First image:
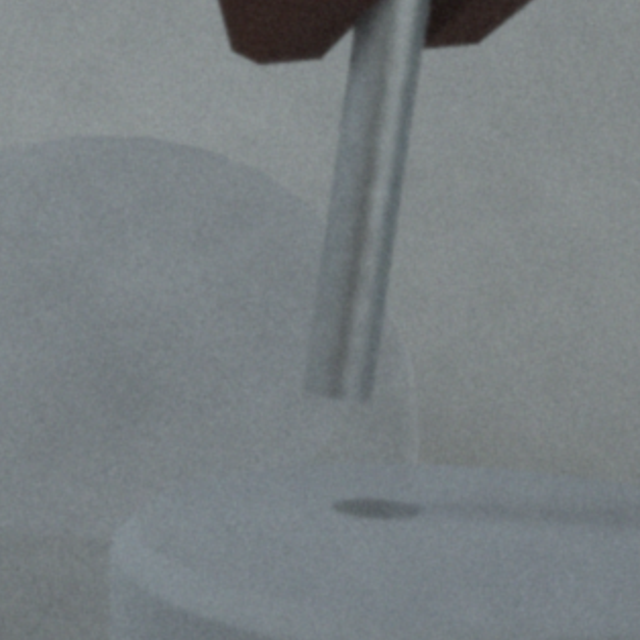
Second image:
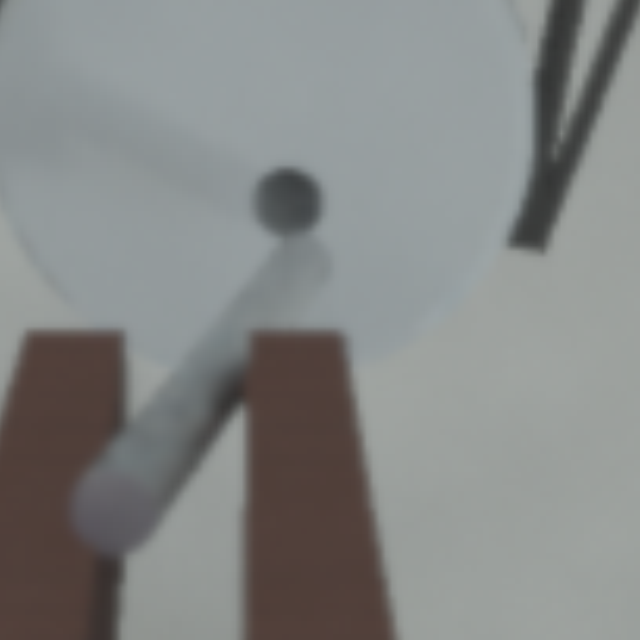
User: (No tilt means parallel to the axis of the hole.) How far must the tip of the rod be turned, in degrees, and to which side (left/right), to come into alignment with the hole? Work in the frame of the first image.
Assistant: 7 degrees, right

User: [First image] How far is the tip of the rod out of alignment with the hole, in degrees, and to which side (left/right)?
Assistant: 7 degrees, left

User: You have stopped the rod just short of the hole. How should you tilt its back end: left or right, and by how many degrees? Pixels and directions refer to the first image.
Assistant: Left, 7°

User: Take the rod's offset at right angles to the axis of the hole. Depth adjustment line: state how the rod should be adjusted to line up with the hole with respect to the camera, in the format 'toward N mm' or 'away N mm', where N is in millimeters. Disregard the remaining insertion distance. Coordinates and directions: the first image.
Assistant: toward 1.5 mm

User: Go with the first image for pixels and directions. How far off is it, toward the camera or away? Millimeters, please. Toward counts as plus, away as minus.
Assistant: -1.5 mm

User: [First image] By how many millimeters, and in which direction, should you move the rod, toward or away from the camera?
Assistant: 1.5 mm toward the camera

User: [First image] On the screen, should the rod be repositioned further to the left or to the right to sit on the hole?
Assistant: It should be repositioned further to the right.
